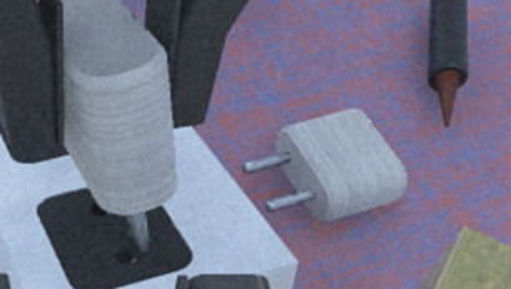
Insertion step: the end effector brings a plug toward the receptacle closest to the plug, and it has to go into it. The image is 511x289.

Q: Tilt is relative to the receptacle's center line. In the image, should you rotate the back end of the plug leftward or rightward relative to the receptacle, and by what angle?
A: Rightward, 6°
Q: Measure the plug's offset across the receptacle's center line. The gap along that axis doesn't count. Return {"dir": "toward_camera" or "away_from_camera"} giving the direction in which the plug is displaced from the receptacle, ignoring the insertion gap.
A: {"dir": "away_from_camera"}
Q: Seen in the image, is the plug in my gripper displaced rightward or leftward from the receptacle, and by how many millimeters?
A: Rightward, 4.0 mm
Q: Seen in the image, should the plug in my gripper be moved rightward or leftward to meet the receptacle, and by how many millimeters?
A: Leftward, 4.0 mm
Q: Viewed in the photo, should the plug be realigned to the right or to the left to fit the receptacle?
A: Left
